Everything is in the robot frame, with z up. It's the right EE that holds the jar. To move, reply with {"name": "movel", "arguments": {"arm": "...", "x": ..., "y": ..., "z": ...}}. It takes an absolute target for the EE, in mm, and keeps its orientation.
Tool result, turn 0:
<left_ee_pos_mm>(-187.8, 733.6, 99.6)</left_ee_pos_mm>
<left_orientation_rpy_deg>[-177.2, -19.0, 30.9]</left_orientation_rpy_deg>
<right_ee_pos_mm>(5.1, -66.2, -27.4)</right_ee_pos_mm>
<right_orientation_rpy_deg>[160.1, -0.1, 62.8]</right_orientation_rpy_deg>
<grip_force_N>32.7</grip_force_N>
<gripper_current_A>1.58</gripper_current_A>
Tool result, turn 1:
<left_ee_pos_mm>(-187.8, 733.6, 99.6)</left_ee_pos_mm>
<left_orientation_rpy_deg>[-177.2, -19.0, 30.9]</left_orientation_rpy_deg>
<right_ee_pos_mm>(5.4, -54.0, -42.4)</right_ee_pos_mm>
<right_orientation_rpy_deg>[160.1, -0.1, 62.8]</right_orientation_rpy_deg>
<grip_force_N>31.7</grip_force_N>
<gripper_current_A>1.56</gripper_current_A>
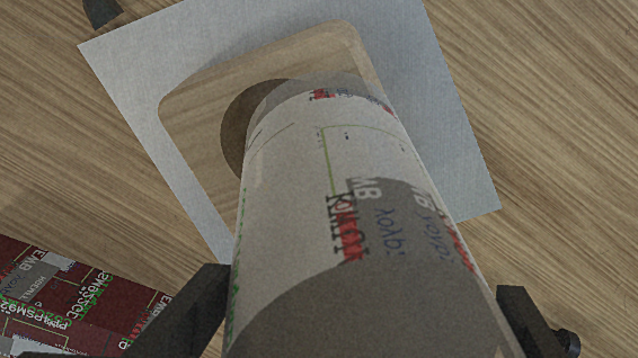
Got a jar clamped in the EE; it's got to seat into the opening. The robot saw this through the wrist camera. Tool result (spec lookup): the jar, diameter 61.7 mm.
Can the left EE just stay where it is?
{"name": "movel", "arguments": {"arm": "left", "x": -187.8, "y": 733.6, "z": 99.6}}
